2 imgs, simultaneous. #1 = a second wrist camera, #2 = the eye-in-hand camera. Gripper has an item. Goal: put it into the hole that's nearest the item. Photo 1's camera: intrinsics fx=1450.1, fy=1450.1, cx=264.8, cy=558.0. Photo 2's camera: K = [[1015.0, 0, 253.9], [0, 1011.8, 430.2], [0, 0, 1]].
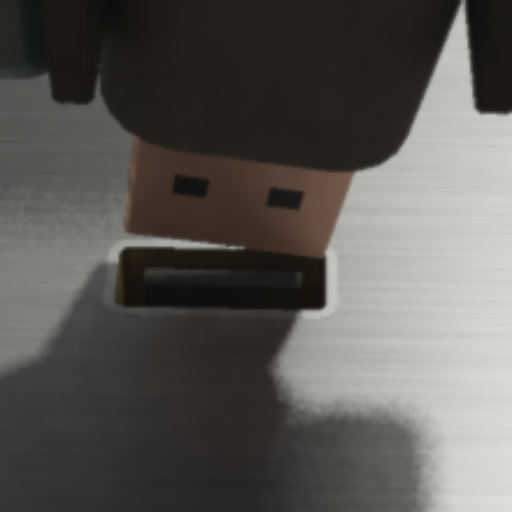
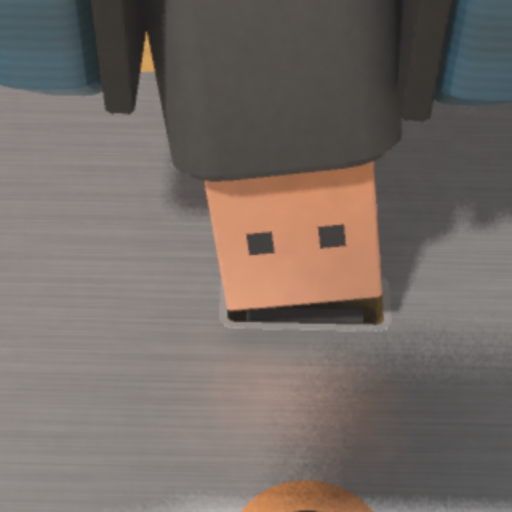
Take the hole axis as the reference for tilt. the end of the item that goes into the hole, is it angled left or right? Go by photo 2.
right
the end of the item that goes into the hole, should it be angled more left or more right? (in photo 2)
left
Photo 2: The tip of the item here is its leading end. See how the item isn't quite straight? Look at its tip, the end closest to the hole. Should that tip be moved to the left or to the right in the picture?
Left
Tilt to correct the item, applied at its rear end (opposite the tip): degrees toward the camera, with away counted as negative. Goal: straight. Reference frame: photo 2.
15°
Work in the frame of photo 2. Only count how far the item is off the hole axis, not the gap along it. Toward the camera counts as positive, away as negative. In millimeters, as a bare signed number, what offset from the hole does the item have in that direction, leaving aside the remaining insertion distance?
2.0
